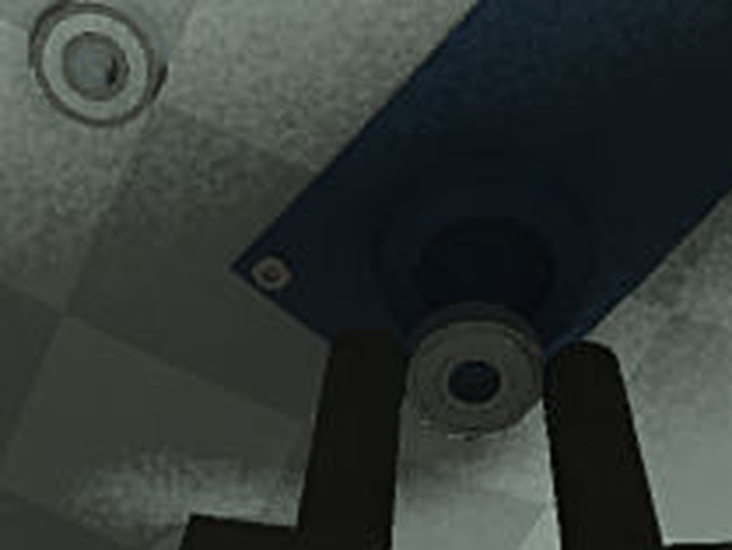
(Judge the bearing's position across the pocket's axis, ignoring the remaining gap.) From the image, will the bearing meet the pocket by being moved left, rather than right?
No
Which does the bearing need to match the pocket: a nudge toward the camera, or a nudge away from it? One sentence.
It needs a nudge toward the camera.
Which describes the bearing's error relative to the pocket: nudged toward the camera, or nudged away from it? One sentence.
It's nudged away from the camera.
